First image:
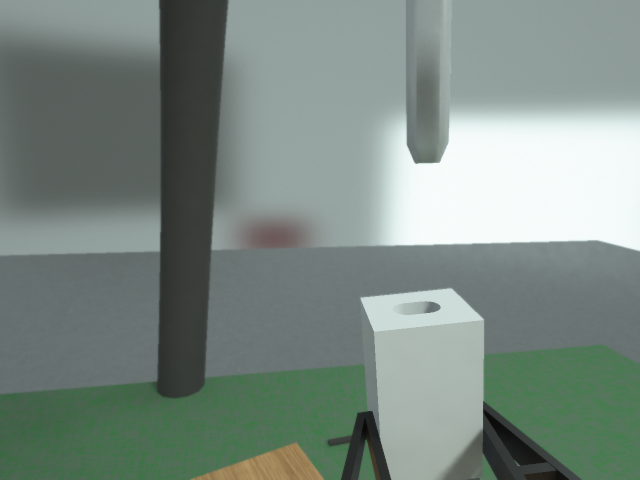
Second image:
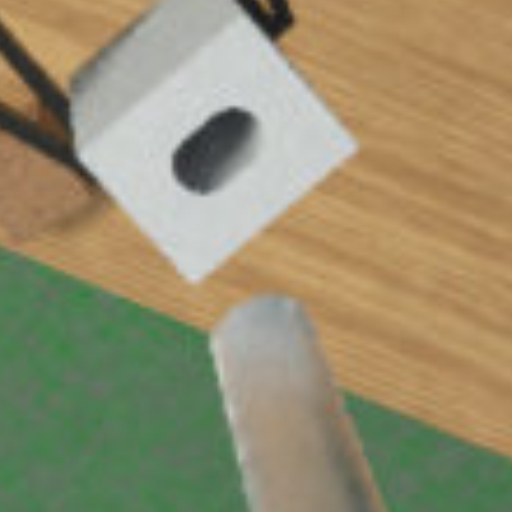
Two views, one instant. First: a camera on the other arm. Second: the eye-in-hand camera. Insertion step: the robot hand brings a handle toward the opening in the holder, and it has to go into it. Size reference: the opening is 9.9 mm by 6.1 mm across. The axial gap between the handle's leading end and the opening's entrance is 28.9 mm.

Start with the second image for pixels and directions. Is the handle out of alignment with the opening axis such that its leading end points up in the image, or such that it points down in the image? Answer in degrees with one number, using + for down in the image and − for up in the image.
-3
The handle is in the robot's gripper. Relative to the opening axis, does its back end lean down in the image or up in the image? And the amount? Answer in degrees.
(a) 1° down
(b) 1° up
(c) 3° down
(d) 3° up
c
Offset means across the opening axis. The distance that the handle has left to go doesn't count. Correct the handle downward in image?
No
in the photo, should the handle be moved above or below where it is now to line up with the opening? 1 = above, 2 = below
1
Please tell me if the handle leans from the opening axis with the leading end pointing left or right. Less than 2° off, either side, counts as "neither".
neither
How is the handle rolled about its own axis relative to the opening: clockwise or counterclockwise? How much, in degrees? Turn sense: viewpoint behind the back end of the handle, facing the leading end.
16° clockwise
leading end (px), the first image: [427, 163]
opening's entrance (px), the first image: [416, 307]
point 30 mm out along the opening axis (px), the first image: [412, 161]
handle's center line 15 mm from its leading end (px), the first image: [427, 86]
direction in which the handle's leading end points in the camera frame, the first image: [0.04, 0.98, 0.21]
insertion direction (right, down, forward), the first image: [0.08, 0.96, 0.25]
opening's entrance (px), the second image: [218, 151]
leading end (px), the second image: [255, 315]
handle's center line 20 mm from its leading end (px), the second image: [285, 411]
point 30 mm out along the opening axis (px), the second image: [253, 229]
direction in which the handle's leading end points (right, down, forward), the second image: [0.03, -0.23, 0.97]
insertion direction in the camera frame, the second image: [0.03, -0.17, 0.99]
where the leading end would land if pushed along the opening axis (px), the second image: [221, 228]
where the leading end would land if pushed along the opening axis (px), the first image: [430, 295]
